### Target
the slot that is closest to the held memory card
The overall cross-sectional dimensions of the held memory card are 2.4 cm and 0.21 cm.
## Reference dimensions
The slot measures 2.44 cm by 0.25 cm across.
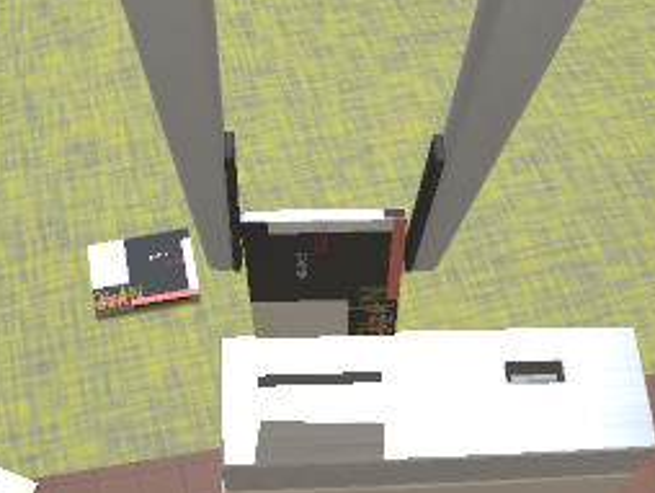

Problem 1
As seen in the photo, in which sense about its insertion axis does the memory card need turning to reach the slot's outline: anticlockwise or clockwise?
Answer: anticlockwise

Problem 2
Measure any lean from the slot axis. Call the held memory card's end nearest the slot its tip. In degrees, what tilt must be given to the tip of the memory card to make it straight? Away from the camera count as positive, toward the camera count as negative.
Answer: +5°

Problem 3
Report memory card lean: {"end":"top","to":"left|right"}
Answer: {"end":"top","to":"left"}

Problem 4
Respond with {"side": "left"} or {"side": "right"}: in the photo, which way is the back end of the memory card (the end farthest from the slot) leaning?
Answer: {"side": "left"}
